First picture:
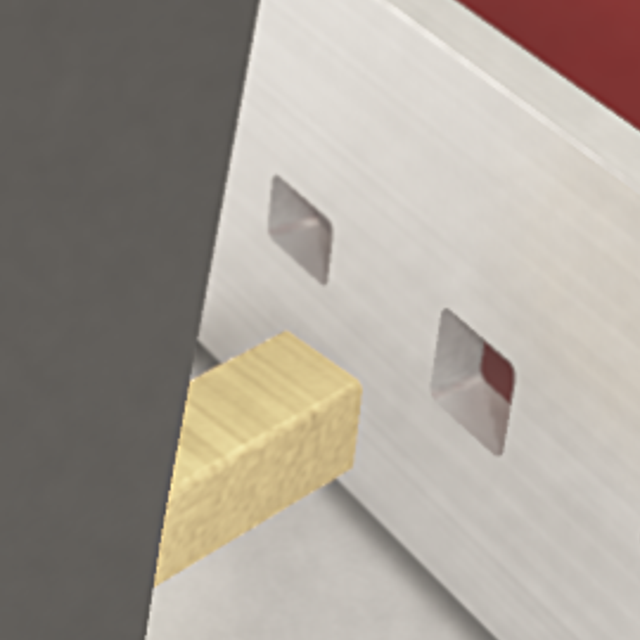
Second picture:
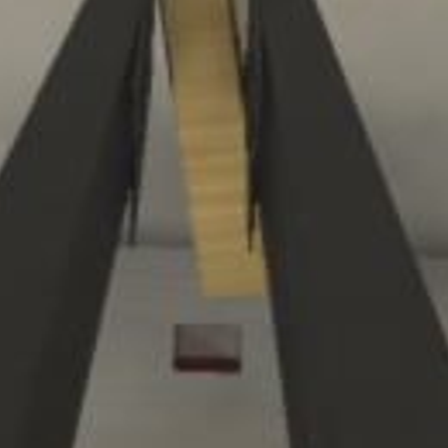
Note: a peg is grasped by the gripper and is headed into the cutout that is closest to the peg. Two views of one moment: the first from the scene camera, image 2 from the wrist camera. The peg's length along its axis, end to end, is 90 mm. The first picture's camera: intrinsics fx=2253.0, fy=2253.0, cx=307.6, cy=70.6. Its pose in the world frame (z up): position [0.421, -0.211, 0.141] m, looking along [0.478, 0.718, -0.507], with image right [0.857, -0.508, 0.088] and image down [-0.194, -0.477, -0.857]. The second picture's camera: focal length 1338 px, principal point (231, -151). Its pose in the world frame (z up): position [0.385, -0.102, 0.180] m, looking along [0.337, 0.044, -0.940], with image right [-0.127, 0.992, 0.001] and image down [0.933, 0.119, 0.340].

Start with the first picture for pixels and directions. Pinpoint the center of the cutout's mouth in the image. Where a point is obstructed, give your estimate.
(471, 382)
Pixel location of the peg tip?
(317, 399)
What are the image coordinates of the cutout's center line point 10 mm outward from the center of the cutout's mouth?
(382, 417)
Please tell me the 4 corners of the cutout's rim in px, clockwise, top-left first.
(442, 303), (517, 368), (501, 462), (428, 395)
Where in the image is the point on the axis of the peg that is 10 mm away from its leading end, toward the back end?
(232, 447)
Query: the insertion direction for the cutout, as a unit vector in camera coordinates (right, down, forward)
[0.81, -0.23, 0.53]
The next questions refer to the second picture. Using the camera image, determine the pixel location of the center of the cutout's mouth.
(208, 347)
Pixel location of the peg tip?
(234, 273)
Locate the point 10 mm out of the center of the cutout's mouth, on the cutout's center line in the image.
(211, 293)
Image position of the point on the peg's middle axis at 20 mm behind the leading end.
(218, 155)
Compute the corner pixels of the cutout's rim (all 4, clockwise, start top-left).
(174, 322), (243, 325), (243, 374), (171, 371)
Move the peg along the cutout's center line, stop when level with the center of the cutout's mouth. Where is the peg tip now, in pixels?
(230, 355)
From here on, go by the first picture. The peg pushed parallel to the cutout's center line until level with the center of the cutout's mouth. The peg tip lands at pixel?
(451, 348)
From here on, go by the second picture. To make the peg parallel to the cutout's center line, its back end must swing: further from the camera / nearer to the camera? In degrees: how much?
0°
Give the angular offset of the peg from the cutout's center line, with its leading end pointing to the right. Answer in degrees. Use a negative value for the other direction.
9
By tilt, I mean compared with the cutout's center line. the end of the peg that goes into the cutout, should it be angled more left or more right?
left
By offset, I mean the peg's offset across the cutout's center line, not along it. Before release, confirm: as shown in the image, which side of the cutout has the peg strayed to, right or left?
Right
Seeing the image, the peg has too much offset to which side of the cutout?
The right
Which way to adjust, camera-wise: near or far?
Far.
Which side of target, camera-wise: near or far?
Near.
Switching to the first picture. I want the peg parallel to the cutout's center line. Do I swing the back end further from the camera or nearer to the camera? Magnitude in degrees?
6° further
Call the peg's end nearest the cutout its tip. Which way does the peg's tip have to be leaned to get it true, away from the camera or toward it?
Toward
